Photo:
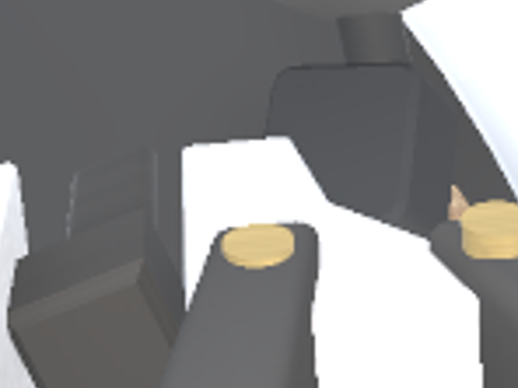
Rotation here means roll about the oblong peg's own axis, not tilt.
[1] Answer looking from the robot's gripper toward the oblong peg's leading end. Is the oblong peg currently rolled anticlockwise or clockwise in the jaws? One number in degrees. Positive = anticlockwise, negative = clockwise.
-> +18.4
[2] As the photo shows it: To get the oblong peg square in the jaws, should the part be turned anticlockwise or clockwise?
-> Clockwise
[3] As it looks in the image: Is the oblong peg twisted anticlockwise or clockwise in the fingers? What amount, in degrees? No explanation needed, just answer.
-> Anticlockwise, 18.4°
